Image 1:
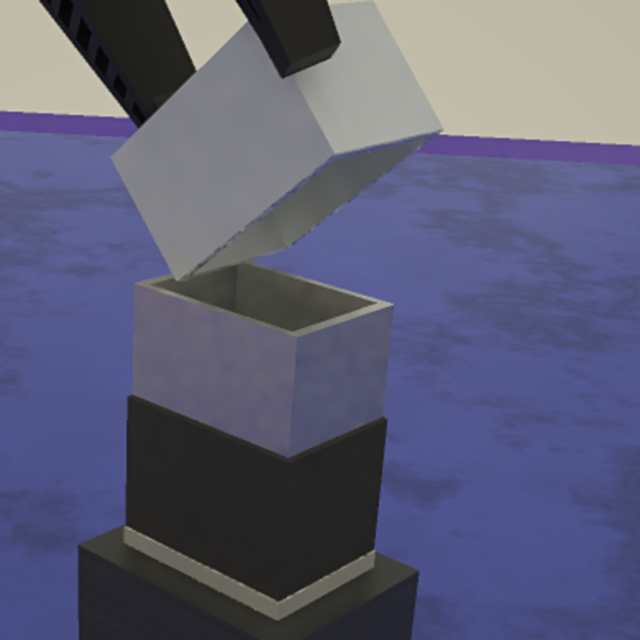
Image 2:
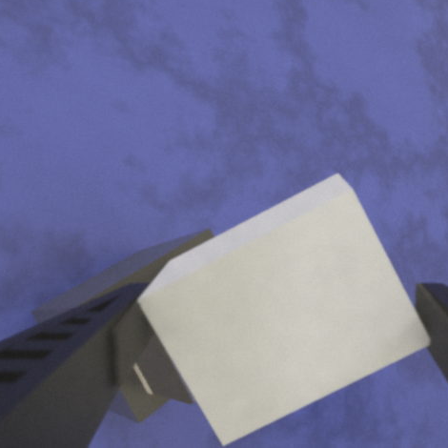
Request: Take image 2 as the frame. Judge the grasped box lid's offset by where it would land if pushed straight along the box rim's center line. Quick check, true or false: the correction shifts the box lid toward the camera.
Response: False
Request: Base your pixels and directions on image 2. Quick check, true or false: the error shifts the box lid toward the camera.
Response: True
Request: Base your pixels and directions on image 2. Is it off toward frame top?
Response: Yes
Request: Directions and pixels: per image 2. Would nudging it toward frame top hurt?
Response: Yes
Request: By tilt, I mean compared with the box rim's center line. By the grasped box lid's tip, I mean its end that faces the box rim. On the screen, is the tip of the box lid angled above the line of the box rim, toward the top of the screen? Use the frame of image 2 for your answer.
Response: Yes
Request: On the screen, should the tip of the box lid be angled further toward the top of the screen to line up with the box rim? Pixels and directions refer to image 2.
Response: No
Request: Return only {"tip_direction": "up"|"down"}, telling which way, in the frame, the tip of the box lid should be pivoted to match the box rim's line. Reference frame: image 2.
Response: {"tip_direction": "down"}
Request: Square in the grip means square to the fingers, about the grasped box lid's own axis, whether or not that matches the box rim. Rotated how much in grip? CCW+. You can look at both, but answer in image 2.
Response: +27.8°
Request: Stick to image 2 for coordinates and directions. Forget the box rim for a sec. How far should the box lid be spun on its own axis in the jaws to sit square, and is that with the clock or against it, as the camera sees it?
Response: 27.8 degrees with the clock
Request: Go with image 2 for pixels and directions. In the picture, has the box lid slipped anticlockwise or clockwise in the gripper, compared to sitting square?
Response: anticlockwise
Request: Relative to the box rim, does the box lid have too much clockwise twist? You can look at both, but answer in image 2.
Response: No.
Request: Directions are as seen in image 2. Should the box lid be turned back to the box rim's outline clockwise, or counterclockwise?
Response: clockwise
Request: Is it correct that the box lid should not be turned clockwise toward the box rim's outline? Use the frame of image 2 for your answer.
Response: No
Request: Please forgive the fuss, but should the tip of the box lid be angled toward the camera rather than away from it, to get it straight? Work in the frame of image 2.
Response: Yes
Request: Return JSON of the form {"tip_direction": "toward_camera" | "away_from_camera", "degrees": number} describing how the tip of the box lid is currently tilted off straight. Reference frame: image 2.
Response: {"tip_direction": "away_from_camera", "degrees": 36.7}
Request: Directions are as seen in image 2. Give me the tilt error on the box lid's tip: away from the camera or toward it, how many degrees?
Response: Away from the camera, 36.7°
